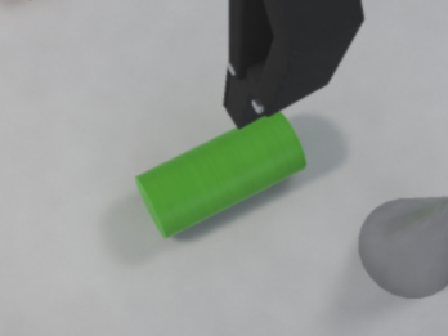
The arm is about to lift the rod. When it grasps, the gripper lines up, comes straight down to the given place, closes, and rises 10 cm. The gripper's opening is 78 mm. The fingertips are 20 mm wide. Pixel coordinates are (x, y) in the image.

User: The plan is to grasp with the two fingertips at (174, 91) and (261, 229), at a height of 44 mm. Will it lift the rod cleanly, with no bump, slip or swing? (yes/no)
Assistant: no
